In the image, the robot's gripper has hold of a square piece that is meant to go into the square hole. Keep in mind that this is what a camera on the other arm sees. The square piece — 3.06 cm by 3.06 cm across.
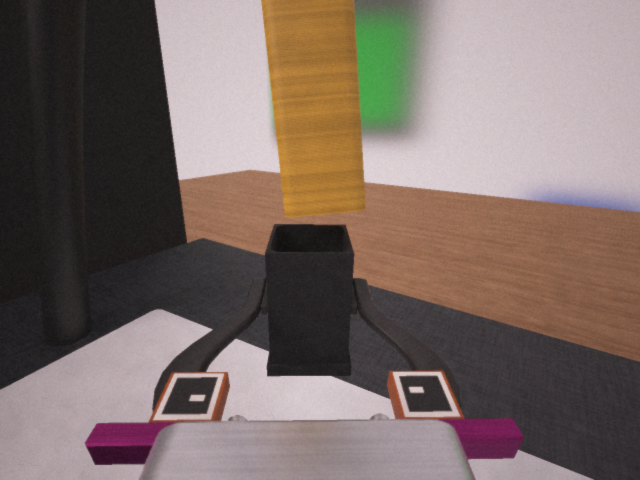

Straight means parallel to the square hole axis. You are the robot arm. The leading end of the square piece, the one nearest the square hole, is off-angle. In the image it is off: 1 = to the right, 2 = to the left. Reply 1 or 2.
1
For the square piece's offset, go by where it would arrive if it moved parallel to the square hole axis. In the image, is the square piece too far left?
No
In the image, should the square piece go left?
Yes
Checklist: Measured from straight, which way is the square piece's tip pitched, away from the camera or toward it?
The tip is pitched 9° toward the camera.
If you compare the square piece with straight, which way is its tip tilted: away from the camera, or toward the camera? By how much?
Toward the camera, 9 degrees
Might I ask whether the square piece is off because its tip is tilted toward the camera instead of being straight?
Yes
